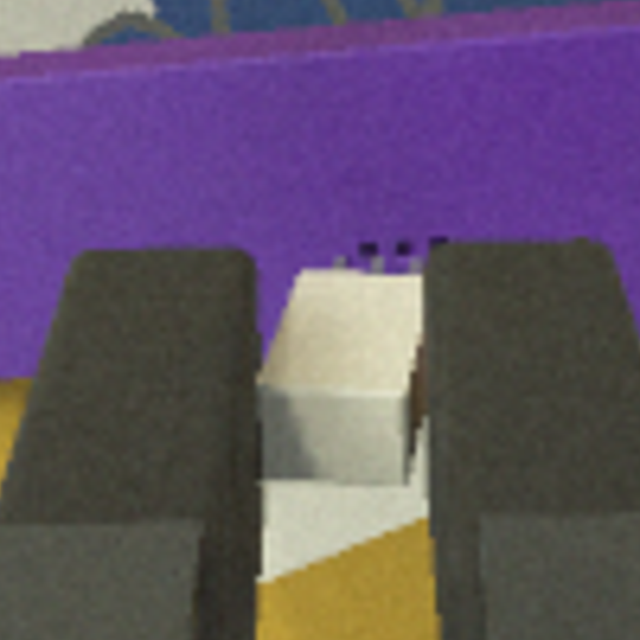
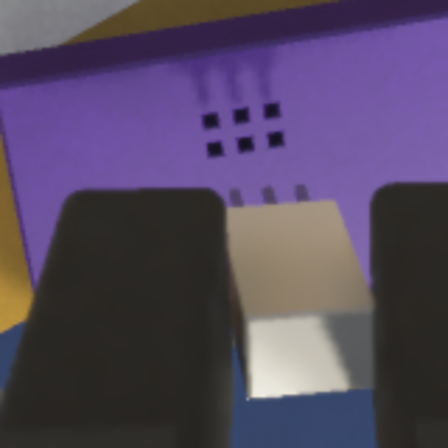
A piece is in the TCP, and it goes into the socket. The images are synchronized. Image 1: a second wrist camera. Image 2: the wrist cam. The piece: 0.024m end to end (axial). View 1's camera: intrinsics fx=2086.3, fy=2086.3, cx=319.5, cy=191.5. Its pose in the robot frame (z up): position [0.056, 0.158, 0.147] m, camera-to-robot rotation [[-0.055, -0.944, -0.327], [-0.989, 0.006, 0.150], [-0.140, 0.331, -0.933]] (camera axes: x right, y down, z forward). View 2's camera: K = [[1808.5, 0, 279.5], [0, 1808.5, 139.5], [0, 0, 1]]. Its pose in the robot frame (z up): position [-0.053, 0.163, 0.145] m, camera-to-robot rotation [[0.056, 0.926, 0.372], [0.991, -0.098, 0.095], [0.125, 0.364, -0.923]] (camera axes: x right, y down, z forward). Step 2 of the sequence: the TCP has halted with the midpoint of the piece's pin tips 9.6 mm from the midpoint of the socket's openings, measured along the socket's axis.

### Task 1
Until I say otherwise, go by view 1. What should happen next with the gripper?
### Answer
Twist the piece 5.8° counterclockwise, as seen from its rear end. Shift the piece 1.5 mm right and 2.4 mm away from the camera. Then guide it straight in.
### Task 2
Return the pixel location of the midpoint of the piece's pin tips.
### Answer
(379, 279)
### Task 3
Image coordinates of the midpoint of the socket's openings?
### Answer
(406, 265)
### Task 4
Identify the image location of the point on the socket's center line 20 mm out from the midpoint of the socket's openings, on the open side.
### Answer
(374, 381)
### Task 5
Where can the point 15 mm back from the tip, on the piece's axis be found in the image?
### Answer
(351, 371)
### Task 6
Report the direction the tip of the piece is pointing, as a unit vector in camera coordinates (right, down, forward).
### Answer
[0.14, -0.33, 0.93]
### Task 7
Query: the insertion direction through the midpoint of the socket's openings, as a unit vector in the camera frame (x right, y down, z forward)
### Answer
[0.14, -0.33, 0.93]
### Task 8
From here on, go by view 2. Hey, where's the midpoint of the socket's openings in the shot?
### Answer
(243, 130)
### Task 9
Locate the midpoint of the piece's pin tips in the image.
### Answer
(267, 206)
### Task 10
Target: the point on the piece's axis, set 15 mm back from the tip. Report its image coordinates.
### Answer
(293, 291)
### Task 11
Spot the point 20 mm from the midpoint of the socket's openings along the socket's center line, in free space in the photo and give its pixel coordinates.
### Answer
(272, 230)
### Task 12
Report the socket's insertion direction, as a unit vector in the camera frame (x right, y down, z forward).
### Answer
[-0.12, -0.36, 0.92]
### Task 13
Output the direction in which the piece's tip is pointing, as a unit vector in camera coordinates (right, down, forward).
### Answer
[-0.12, -0.36, 0.92]
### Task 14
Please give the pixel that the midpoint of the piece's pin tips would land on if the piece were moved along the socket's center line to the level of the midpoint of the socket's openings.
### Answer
(253, 160)
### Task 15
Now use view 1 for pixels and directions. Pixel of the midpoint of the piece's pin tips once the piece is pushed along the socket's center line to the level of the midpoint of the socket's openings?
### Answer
(394, 230)
